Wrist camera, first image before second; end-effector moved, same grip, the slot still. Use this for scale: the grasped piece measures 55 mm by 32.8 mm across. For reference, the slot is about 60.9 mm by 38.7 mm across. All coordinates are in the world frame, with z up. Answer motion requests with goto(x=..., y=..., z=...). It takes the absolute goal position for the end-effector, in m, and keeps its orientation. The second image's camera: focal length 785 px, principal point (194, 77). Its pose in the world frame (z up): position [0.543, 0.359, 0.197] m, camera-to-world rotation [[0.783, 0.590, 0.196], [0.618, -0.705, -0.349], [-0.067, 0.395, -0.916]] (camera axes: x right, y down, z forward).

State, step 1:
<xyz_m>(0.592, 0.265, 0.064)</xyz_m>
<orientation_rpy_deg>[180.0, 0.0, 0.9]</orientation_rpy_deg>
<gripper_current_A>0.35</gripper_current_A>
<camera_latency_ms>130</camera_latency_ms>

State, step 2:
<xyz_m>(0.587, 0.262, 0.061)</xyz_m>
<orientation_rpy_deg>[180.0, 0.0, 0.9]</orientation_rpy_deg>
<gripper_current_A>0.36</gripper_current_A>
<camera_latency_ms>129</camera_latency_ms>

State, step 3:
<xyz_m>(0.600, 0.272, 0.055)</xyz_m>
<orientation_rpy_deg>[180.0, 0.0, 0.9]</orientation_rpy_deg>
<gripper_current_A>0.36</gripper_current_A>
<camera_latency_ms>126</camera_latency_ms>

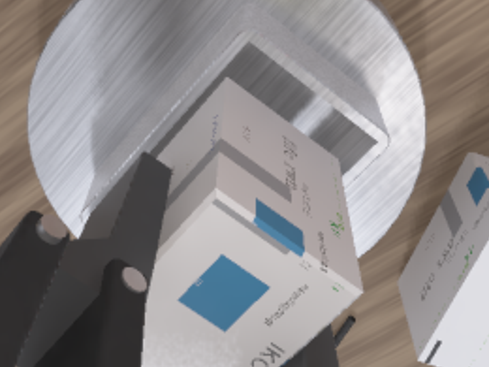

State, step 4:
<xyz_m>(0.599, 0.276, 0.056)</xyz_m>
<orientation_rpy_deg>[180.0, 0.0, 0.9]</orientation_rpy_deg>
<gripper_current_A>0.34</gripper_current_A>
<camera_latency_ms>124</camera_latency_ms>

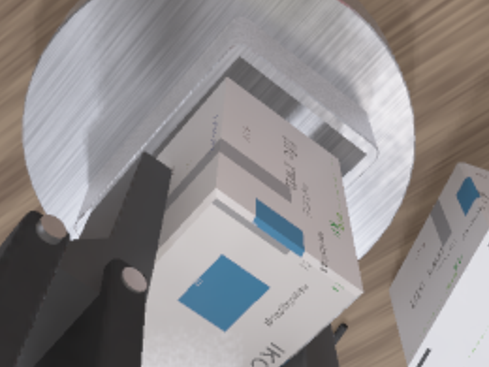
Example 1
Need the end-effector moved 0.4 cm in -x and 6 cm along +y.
goto(x=0.595, y=0.336, z=0.056)
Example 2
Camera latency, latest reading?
124 ms
